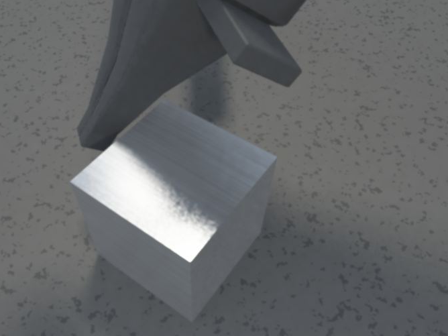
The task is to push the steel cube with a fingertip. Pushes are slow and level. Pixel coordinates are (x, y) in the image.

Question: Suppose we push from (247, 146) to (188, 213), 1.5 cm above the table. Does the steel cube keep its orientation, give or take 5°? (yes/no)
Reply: yes
